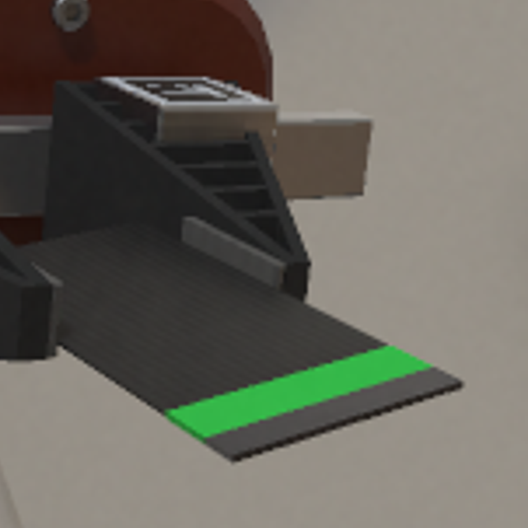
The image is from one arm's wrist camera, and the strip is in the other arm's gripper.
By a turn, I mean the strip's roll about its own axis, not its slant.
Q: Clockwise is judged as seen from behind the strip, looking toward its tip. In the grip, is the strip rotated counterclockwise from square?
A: no
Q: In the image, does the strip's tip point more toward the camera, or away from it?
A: toward
